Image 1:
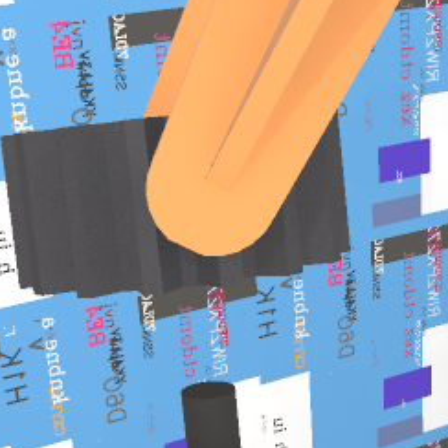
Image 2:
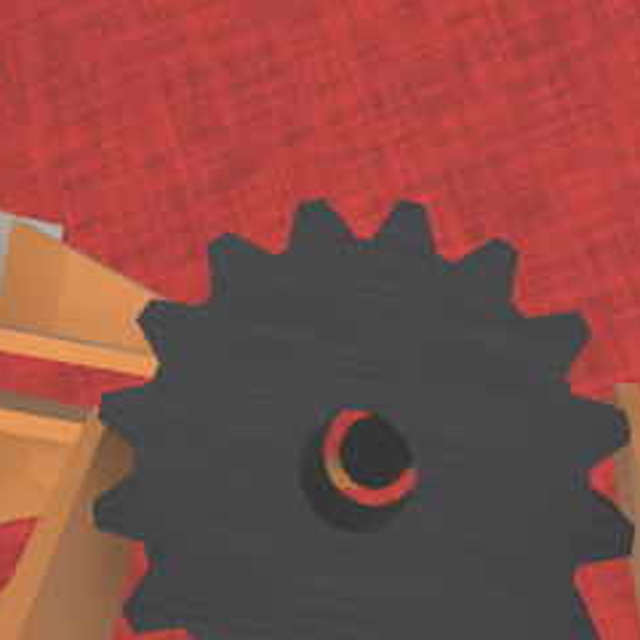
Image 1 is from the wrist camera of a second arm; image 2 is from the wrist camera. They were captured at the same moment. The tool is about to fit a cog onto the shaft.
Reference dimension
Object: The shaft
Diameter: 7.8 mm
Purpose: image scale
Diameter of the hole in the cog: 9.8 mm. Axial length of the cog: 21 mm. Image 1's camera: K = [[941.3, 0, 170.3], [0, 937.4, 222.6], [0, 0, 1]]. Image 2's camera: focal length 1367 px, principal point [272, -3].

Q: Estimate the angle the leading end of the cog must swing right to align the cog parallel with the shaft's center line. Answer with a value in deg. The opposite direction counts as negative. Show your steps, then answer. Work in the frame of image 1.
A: Leading end at [184, 264]
20 mm back along its center line: [168, 123]
If it were straight, that would be at [169, 123]
The difference has a component of 1.0 px left
At about 7.19 px/mm, that's 1.0 / 7.19 = 0.1 mm
Its back end leans asin(0.1 / 20) = 0° that way
Answer: 0
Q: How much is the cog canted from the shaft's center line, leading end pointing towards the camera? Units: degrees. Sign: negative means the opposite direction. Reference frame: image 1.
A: +3
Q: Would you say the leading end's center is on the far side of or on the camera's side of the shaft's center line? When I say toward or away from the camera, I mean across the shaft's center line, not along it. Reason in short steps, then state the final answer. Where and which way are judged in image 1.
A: Leading end at [184, 264], shaft at [208, 390]
Gap along the axis ≈ 18.1 mm
Pushed straight on, it lands at [197, 386]
Its miss has a component of 4.7 px away from the camera
Scale that way ≈ 2.24 px/mm
Offset = 4.7 / 2.24 = 2.1 mm
Answer: Far side
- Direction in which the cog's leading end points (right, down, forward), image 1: [0.11, 0.99, 0.10]
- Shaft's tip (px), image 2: [373, 452]
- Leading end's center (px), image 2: [373, 452]
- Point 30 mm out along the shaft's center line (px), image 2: [334, 478]
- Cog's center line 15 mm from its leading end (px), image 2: [361, 465]
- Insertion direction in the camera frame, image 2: [0.19, 0.24, 0.95]
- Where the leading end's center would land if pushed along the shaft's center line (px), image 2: [392, 440]
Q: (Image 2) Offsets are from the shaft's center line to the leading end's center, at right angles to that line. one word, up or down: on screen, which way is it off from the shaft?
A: up
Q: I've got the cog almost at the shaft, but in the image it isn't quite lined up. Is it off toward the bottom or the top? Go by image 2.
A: top
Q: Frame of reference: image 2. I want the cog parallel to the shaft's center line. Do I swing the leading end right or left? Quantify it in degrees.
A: 3° right
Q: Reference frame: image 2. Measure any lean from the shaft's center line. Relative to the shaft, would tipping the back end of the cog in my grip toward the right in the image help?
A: No
